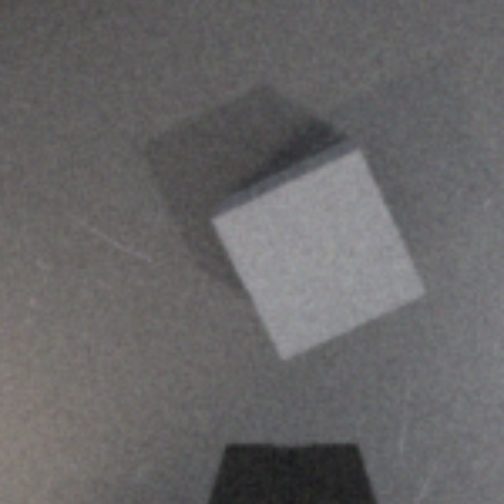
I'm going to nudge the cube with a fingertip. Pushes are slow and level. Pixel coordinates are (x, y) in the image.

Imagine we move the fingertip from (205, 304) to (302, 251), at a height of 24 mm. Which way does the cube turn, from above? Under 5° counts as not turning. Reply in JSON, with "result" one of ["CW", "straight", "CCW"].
{"result": "straight"}
